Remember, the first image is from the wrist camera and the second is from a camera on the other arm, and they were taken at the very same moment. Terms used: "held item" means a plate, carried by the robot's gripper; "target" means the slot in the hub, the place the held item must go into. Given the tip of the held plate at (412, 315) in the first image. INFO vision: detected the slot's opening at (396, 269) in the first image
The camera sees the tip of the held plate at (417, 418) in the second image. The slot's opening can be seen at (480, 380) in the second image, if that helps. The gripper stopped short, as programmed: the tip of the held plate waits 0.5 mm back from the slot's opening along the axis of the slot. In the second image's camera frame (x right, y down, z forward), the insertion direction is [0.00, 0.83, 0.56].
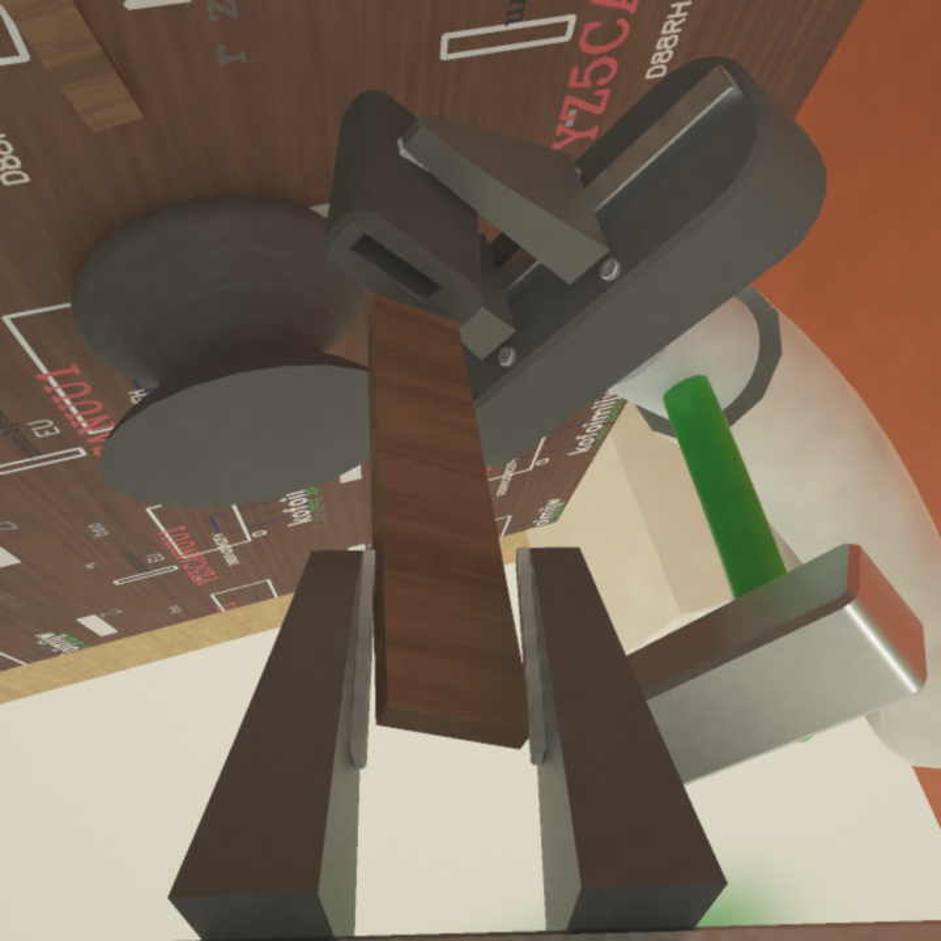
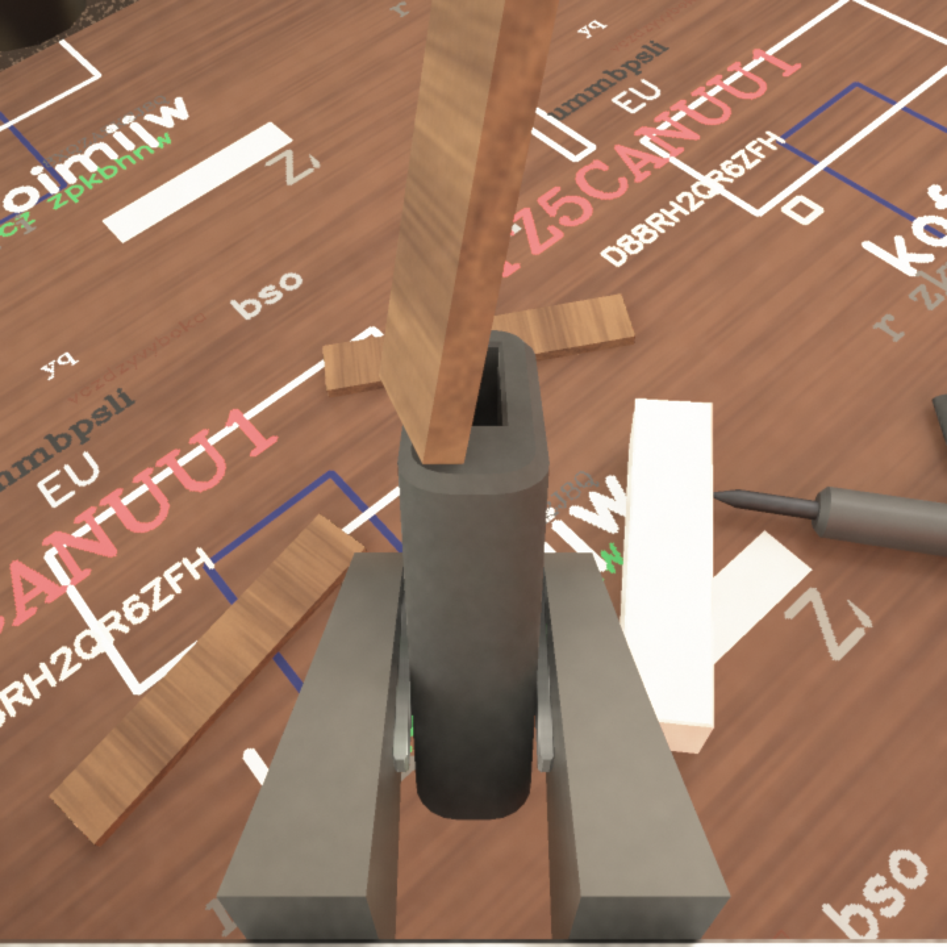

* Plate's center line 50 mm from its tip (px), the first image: (429, 470)
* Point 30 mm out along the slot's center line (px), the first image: (391, 376)
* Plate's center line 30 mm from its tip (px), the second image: (473, 91)
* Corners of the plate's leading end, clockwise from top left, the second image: (378, 377), (414, 378), (463, 465), (422, 465)
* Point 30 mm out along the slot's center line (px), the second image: (481, 74)
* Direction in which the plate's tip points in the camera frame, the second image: [-0.18, 0.85, 0.50]
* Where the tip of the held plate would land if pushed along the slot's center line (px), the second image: (418, 422)
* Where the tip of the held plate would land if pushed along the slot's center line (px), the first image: (413, 313)
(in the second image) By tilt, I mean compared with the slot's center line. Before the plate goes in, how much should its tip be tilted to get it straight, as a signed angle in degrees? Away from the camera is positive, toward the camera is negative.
+3°
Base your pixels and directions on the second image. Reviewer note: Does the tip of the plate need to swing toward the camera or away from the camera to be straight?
The tip needs to swing 3° away from the camera.
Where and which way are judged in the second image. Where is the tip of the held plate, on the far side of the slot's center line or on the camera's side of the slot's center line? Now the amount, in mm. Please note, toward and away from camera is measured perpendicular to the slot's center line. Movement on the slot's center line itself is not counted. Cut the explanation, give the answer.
Camera's side, 8.8 mm
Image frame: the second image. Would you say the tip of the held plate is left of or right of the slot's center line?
Left
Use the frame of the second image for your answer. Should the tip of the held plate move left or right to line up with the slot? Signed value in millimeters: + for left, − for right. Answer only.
-6.4
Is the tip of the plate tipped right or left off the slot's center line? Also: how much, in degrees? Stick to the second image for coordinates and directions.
Left, 11 deg
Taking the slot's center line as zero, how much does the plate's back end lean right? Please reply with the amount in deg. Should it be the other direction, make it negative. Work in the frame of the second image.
11
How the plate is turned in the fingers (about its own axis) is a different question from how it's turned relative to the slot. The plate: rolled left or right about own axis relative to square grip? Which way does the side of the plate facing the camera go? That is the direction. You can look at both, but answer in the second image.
Left
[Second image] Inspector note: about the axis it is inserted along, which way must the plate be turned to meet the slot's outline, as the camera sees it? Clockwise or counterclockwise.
clockwise
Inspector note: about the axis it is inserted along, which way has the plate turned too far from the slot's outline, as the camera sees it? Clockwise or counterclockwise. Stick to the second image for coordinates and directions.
counterclockwise
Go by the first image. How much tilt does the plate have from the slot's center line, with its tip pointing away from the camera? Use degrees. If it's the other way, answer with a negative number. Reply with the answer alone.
10
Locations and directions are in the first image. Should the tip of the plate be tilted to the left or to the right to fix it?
The tip should be tilted to the right.
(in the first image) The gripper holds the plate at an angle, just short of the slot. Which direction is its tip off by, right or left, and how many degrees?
Left, 3 degrees
